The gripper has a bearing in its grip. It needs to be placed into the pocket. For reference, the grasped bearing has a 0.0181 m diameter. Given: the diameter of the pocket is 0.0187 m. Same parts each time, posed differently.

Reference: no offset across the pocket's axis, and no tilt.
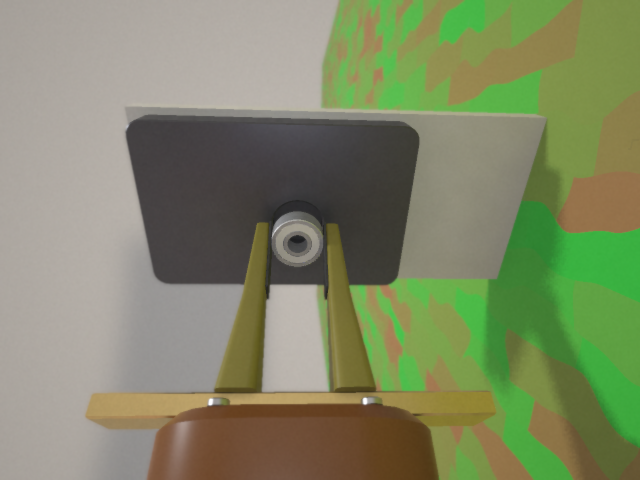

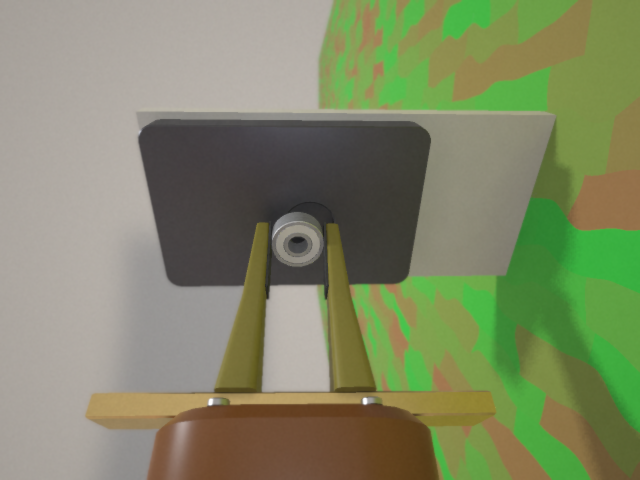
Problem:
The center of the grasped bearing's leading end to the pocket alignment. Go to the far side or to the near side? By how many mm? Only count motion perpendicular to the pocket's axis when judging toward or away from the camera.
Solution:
far side, 1.0 mm

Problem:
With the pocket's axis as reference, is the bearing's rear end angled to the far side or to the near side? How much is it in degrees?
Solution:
far side, 2°

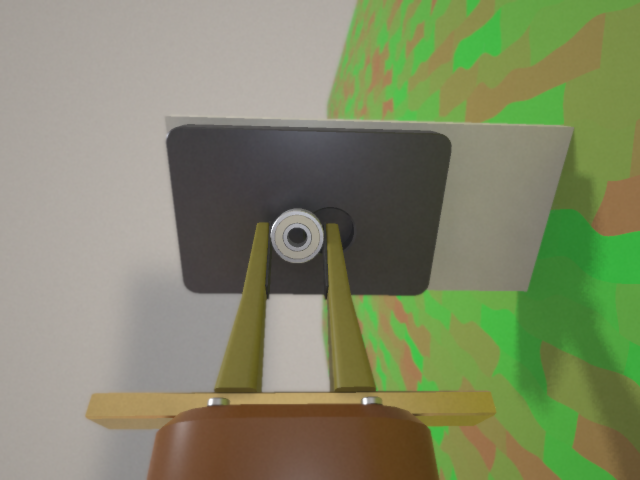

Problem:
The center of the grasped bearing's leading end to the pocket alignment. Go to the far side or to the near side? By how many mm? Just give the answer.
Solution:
far side, 3.3 mm

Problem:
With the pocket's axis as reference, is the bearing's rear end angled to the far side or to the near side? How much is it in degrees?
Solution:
near side, 11°
